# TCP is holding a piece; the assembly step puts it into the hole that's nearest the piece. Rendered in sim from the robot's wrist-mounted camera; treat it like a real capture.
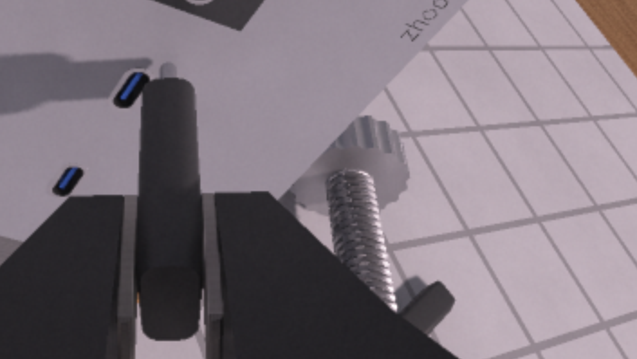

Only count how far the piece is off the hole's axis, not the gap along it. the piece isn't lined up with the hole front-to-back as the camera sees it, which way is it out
forward, toward the camera
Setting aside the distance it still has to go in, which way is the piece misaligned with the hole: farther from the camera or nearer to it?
Nearer
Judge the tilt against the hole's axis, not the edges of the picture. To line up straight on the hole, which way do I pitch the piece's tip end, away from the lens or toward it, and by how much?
Toward the lens, 16°
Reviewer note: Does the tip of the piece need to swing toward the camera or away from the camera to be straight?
The tip needs to swing 16° toward the camera.
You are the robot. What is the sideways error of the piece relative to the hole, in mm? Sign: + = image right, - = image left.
+5.6 mm
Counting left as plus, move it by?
5.6 mm
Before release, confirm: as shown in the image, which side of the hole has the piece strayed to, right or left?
Right
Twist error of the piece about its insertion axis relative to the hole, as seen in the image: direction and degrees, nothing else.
counterclockwise 26°
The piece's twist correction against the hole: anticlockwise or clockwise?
The twist correction is clockwise.
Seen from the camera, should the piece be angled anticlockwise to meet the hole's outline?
No
